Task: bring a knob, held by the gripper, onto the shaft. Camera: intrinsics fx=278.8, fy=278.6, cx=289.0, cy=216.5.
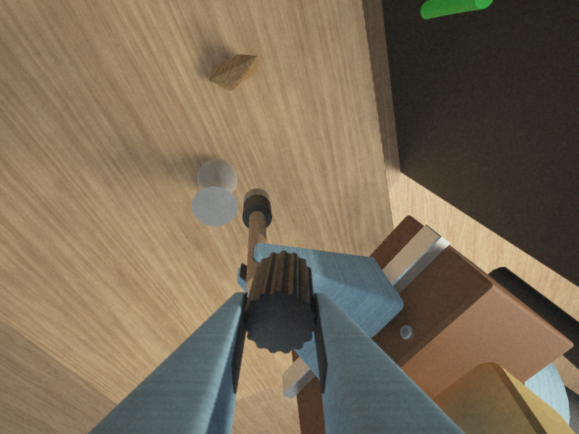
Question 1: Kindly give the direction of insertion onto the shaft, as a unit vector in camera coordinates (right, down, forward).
[-0.11, -0.42, 0.90]

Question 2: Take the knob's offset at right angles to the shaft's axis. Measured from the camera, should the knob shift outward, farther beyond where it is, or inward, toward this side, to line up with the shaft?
Outward

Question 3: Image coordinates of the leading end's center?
(283,276)

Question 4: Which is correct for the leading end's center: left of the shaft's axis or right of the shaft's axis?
Right

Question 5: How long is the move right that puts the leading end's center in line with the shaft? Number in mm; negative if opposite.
-9

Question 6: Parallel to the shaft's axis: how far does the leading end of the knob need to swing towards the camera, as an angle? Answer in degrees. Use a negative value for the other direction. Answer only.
8

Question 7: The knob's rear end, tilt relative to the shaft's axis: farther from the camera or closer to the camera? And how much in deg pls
Closer, 8°

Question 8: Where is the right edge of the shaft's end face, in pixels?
(270,285)

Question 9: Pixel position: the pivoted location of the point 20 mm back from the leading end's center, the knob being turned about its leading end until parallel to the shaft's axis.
(291,327)

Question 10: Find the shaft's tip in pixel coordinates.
(258,286)

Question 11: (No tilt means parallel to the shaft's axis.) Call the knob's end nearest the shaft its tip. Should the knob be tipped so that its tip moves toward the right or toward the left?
Its tip should move toward the left.

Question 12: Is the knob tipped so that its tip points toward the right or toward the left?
Its tip points toward the right.

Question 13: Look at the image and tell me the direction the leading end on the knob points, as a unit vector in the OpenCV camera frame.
[0.03, -0.30, 0.95]
